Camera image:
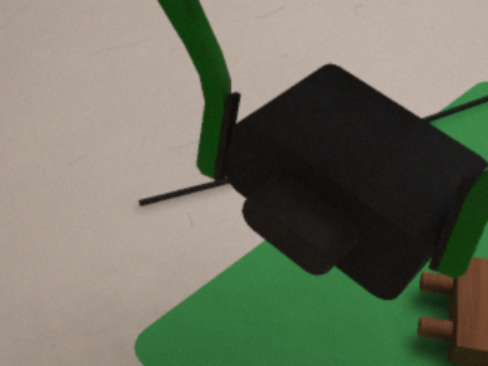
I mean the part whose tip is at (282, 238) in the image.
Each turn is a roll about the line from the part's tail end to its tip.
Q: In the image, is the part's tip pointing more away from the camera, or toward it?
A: Toward
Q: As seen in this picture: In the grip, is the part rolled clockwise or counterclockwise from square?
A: Clockwise
